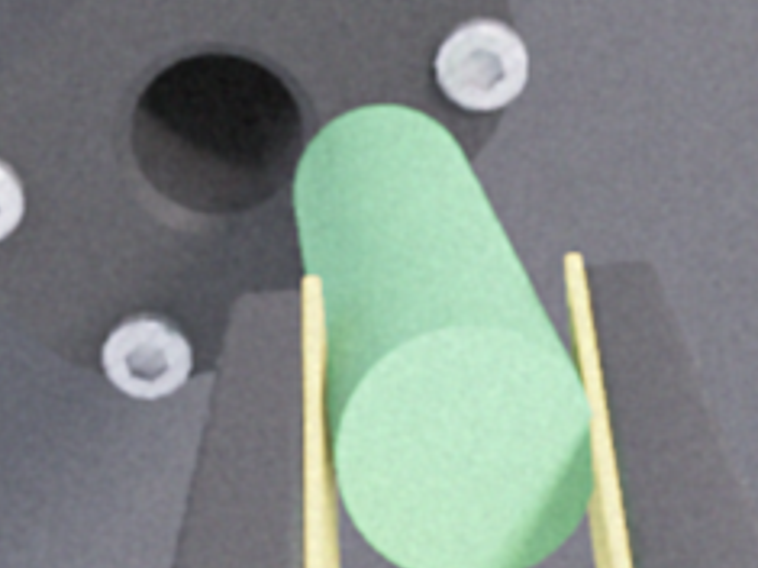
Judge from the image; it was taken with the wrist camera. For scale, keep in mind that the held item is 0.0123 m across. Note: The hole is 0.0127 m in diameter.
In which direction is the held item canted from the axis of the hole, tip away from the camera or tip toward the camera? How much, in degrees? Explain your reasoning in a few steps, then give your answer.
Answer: If it were straight, the held item would be seen about 23° from end-on
It's seen about 10° from end-on
Its back end leans 23 - 10 = 13° toward the camera, so its tip points away from the camera
So: 13° away

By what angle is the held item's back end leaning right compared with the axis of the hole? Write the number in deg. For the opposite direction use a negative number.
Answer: 2

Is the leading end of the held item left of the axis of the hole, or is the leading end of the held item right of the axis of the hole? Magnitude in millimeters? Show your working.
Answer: Tip at (383, 194), hole at (216, 140)
Gap along the axis ≈ 9.7 mm
Pushed straight in, it lands at (380, 142)
Its miss has a component of 163.9 px right
Scale that way ≈ 13.78 px/mm
Offset = 163.9 / 13.78 = 11.9 mm
So: 11.9 mm right
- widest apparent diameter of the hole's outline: 175 px
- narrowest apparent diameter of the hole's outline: 162 px
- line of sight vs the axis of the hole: 22°
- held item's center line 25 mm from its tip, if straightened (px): (390, 348)
